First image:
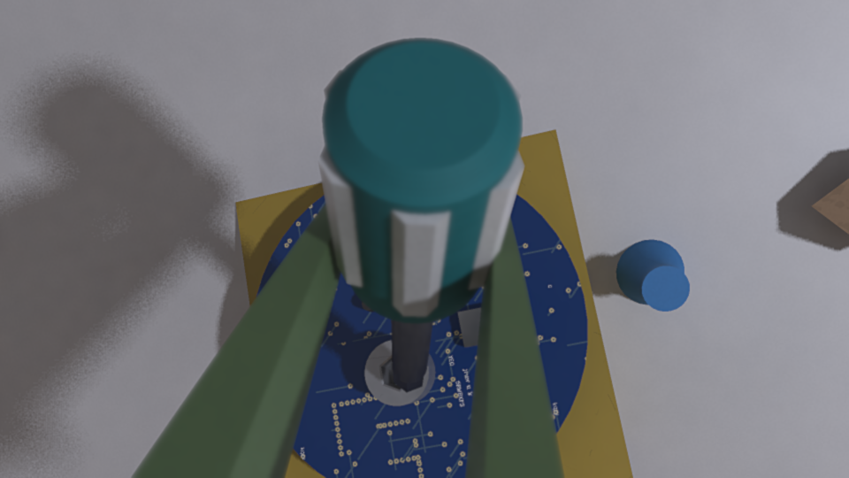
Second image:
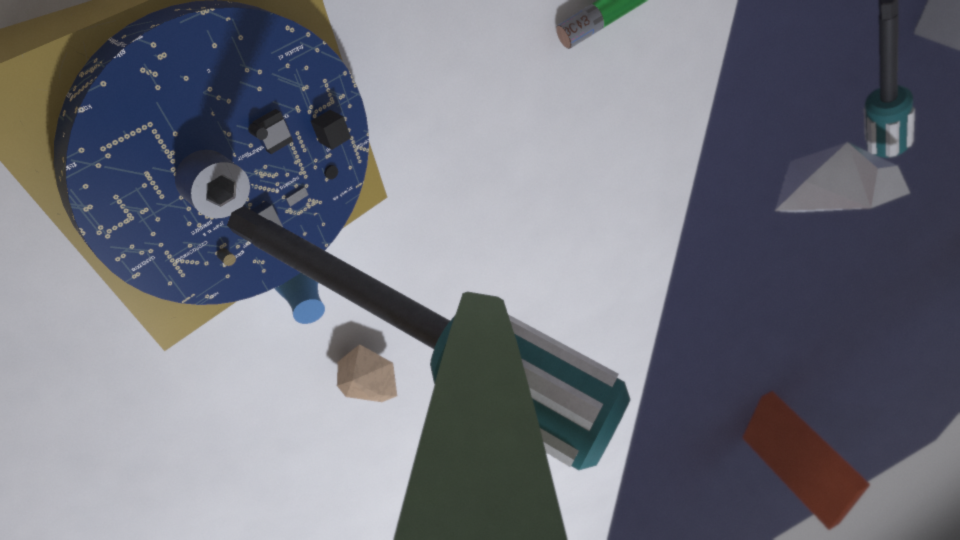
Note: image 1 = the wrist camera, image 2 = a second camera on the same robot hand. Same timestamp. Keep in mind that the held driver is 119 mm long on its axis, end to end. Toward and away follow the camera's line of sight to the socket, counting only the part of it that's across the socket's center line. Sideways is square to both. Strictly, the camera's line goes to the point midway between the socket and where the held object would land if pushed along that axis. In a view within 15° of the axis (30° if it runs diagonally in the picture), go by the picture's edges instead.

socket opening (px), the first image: (396, 372)
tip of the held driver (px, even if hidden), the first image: (409, 376)
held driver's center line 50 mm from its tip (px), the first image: (412, 309)
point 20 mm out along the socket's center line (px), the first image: (379, 373)
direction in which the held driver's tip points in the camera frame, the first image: [-0.03, 0.41, 0.91]
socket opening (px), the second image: (221, 190)
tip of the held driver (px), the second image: (237, 218)
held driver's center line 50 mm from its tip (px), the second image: (376, 297)
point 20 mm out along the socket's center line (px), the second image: (254, 217)
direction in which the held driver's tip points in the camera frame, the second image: [-0.85, -0.45, 0.27]
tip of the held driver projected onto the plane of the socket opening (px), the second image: (223, 206)
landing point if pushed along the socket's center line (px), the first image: (415, 376)
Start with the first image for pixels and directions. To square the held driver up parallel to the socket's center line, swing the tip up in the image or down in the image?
up
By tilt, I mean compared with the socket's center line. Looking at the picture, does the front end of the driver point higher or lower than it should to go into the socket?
lower
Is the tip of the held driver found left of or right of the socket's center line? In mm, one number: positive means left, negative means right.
-5.1
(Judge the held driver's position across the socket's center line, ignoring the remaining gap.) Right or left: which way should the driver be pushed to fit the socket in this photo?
It should be pushed to the left.
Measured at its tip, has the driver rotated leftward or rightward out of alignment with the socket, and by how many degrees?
Leftward, 11°
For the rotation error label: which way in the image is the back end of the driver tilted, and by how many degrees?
Right, 11°
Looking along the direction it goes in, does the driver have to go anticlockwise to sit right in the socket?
Yes
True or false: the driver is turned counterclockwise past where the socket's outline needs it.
False
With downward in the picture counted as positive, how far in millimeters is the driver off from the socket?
+1.0 mm
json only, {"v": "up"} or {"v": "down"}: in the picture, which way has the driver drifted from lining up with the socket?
{"v": "down"}
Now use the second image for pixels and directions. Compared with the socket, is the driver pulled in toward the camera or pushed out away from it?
Pushed out
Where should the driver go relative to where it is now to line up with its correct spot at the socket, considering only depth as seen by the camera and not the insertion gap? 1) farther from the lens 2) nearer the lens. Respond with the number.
2
